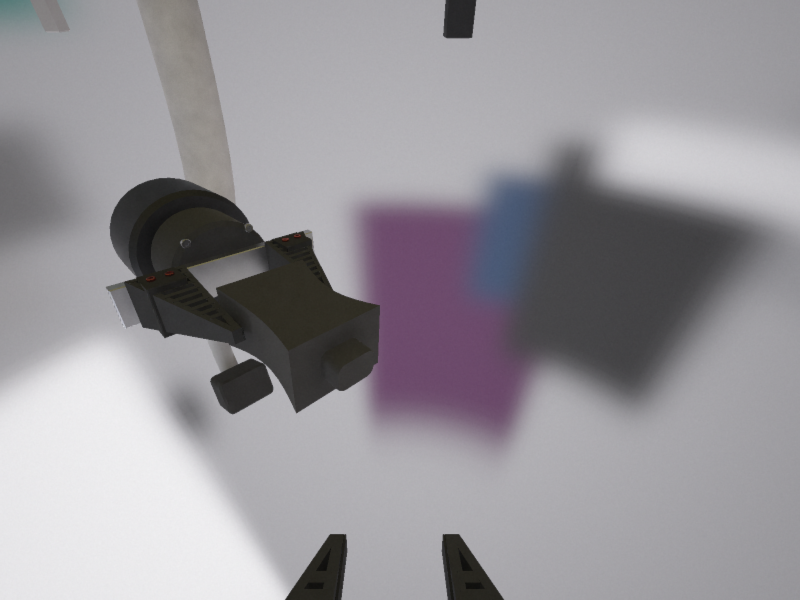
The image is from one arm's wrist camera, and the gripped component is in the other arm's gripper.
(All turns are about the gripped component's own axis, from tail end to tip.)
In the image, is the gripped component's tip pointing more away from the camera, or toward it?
Toward
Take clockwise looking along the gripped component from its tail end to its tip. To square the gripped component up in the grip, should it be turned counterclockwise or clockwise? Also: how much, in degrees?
1 deg clockwise
